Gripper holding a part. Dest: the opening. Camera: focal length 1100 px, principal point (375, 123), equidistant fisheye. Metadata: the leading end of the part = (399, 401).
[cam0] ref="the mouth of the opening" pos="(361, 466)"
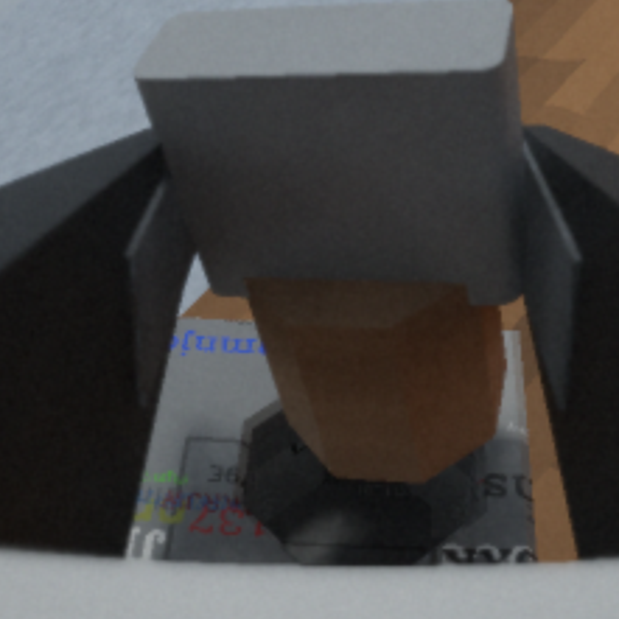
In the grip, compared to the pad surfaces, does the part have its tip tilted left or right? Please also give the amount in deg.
Right, 10°
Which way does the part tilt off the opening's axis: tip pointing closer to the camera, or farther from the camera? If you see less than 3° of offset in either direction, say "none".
none
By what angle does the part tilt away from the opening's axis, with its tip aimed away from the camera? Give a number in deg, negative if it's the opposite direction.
-1
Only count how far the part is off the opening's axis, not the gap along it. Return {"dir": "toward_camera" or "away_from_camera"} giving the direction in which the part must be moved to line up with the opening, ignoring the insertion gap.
{"dir": "toward_camera"}
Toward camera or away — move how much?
5 mm toward the camera.
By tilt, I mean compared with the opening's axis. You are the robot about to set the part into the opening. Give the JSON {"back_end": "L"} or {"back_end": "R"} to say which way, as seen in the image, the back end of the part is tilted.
{"back_end": "L"}
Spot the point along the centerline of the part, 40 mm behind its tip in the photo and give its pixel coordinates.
(337, 120)
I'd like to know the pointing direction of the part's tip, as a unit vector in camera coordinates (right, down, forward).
[0.16, 0.81, 0.56]
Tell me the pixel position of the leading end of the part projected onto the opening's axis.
(361, 436)
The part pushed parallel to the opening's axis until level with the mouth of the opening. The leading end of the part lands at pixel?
(397, 431)
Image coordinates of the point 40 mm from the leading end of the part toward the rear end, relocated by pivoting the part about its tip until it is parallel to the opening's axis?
(412, 120)
